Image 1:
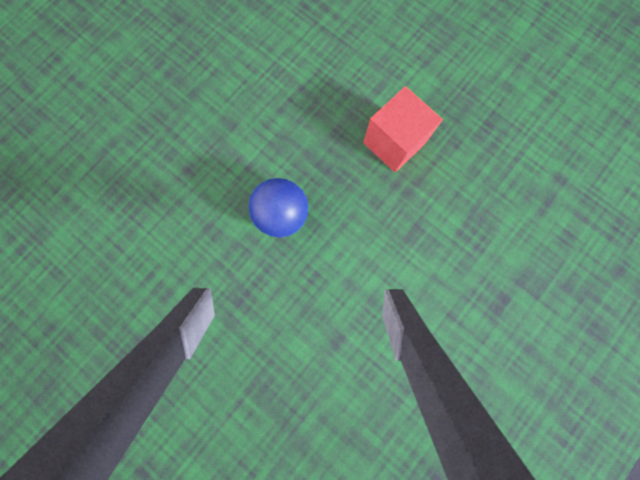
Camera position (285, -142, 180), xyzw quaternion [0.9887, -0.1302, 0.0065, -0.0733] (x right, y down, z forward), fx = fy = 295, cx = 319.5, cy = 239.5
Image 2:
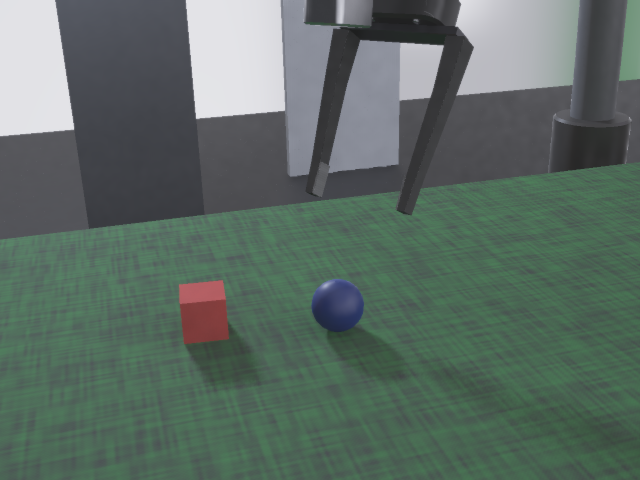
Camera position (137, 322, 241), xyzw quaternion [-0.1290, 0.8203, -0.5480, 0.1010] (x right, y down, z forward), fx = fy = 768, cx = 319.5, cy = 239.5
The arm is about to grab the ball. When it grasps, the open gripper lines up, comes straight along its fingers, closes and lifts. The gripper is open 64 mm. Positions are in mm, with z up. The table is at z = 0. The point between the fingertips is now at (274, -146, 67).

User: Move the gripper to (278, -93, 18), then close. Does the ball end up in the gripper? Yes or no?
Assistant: Yes

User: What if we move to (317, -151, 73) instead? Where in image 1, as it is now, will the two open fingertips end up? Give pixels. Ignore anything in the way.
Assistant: (325, 286) and (504, 287)

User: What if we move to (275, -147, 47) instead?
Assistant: (231, 300) and (375, 301)

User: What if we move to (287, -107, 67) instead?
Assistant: (224, 196) and (385, 197)

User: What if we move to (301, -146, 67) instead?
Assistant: (281, 283) and (451, 284)

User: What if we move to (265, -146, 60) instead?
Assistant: (195, 307) and (355, 308)

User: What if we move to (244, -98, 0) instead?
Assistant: (189, 232) and (292, 233)

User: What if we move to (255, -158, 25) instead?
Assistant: (211, 329) and (336, 330)
